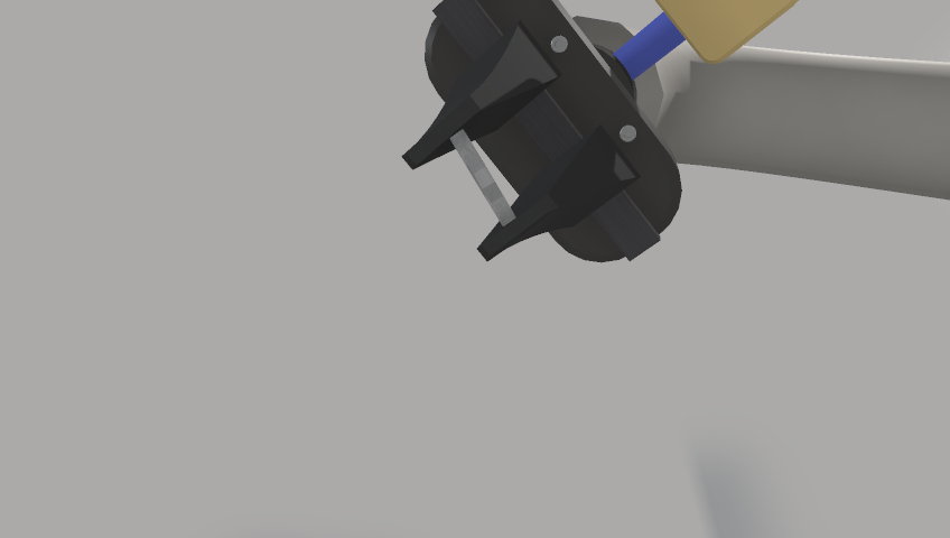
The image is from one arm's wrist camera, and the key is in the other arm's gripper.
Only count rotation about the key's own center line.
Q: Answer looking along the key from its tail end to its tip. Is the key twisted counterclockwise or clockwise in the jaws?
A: Counterclockwise
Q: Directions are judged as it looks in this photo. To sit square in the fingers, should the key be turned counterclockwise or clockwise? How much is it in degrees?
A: Counterclockwise, 8°
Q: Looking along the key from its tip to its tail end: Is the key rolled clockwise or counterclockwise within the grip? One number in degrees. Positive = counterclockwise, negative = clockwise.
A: -8
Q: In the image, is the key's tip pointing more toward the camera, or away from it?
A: Toward
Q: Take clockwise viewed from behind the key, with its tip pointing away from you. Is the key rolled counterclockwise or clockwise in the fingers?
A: Counterclockwise
